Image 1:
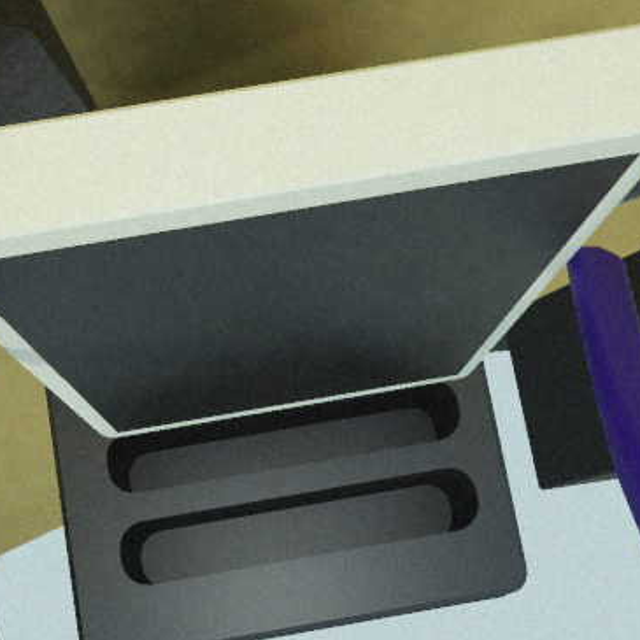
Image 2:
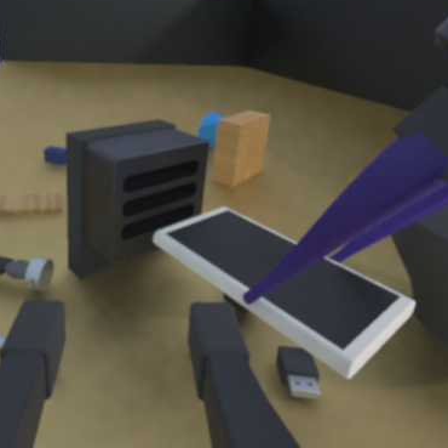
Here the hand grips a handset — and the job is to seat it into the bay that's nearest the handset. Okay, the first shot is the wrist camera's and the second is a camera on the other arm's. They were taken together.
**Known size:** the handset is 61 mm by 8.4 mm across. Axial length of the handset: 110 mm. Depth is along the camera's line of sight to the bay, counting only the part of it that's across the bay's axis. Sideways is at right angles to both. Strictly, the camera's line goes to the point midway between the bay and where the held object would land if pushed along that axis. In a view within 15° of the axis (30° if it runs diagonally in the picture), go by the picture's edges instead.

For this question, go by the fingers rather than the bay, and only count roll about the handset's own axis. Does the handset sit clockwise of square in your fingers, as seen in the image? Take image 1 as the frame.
No

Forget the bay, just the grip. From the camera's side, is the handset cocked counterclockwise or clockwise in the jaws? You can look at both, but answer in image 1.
counterclockwise

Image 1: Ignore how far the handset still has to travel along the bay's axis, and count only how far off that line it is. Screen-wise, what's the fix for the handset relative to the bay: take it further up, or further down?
Take it further down on the screen.
